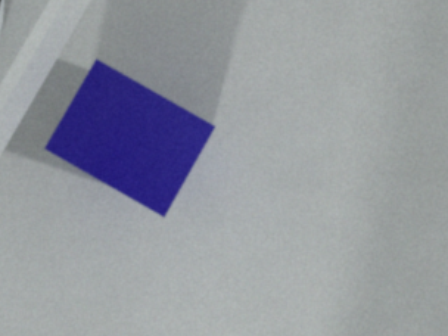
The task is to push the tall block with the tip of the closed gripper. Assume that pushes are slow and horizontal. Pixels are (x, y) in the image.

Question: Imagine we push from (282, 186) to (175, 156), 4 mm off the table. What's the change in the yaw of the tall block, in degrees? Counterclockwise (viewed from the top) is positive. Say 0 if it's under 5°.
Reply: 0
